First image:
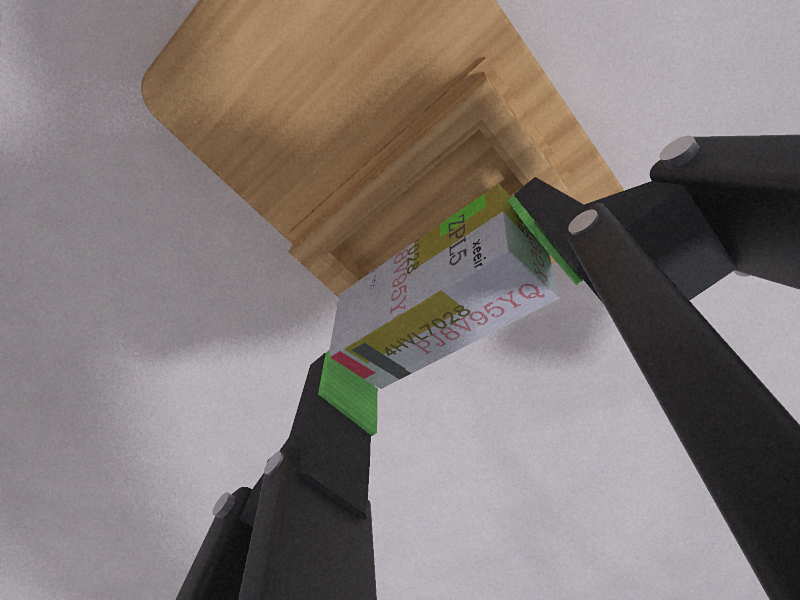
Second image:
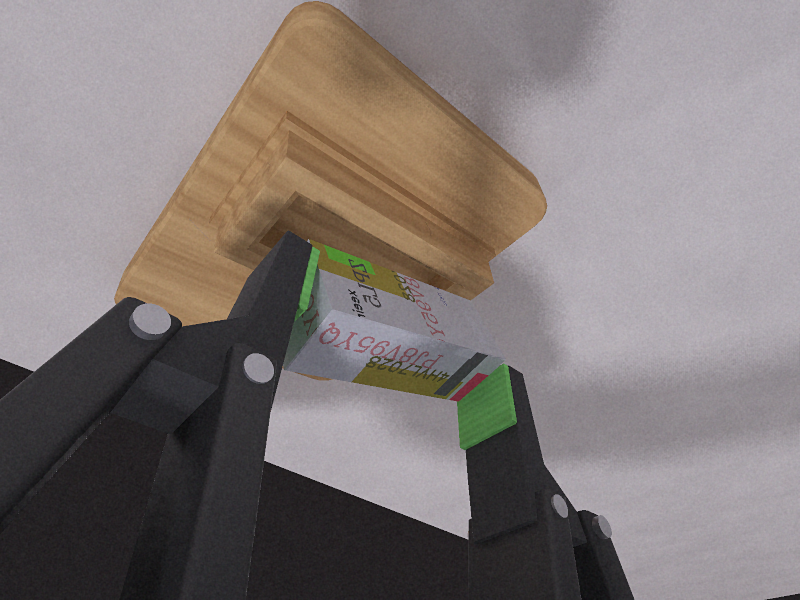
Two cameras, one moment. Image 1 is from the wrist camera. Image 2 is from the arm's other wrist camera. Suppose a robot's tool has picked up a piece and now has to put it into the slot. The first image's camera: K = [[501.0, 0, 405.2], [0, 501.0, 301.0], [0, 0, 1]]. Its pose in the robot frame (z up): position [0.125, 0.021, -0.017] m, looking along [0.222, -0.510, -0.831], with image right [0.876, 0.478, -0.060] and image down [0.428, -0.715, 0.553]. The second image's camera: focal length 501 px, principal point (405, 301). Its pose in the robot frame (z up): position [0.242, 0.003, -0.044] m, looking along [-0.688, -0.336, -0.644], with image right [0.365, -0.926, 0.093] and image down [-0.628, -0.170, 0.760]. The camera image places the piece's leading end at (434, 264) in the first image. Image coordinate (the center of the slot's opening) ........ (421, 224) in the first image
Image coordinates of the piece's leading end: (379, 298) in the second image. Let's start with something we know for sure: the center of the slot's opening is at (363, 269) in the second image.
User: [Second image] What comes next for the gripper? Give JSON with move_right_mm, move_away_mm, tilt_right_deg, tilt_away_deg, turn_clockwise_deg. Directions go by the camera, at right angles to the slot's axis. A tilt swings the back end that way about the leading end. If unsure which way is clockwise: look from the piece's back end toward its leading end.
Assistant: {"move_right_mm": -3.6, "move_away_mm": 4.2, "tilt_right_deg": -14, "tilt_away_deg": 3, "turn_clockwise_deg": 2}
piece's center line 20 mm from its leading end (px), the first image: (434, 327)
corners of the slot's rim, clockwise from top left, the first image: (328, 256), (480, 131), (524, 189), (374, 299)
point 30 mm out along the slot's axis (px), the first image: (416, 283)
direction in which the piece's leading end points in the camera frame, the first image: [0.04, -0.74, 0.67]
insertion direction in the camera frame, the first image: [0.06, -0.55, 0.83]
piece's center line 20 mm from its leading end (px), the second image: (406, 360)
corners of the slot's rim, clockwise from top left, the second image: (298, 200), (455, 288), (412, 321), (258, 247)
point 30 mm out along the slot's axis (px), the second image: (368, 362)
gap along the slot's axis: 14.2 mm
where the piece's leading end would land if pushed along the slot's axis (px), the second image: (376, 257)
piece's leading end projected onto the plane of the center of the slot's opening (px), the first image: (434, 238)
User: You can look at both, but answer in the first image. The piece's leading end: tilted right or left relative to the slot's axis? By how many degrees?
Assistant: left, 1°
